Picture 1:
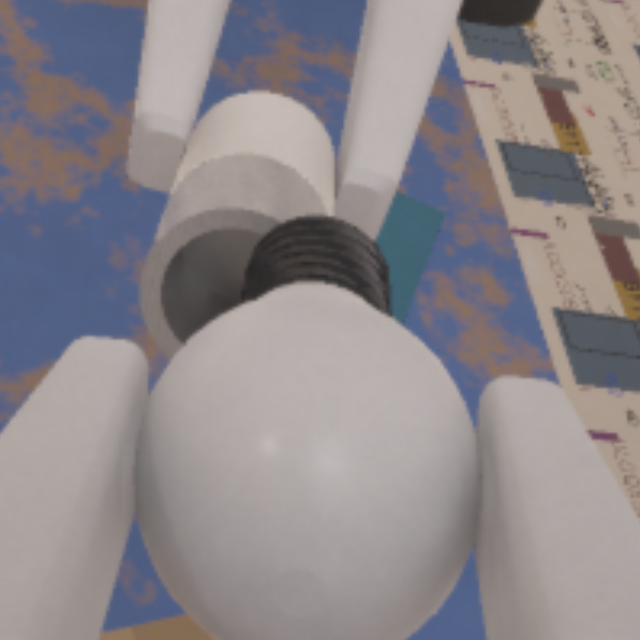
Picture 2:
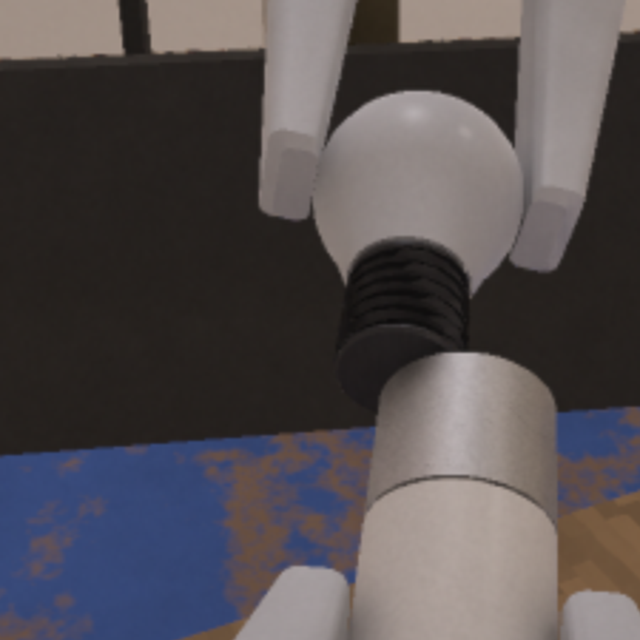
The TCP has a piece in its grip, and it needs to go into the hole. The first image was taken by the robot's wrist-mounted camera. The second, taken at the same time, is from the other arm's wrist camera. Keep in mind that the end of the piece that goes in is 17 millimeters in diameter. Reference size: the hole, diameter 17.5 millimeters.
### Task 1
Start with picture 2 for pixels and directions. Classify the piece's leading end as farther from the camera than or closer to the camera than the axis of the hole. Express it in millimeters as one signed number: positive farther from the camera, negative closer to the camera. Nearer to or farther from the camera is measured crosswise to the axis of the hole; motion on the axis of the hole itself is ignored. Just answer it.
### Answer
-5.1

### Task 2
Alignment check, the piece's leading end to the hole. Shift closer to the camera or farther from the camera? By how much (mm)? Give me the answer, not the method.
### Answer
Farther, 5.1 mm

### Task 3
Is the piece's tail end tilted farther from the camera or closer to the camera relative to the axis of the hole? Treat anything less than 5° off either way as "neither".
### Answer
neither

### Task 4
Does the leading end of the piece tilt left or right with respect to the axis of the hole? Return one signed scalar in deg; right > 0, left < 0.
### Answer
0.6

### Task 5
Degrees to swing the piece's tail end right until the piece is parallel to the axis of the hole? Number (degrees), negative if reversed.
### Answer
0.6
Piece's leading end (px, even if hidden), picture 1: (317, 278)
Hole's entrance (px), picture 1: (234, 298)
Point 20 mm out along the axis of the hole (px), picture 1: (216, 386)
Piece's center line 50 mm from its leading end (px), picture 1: (300, 578)
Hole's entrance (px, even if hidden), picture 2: (467, 412)
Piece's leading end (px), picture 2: (399, 375)
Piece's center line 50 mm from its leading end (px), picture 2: (423, 142)
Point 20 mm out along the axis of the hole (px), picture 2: (474, 299)
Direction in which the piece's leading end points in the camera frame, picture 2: [-0.09, 0.63, -0.77]
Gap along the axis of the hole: 0.5 mm
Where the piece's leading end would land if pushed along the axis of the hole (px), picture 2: (398, 378)
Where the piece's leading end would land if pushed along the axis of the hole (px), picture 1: (317, 276)
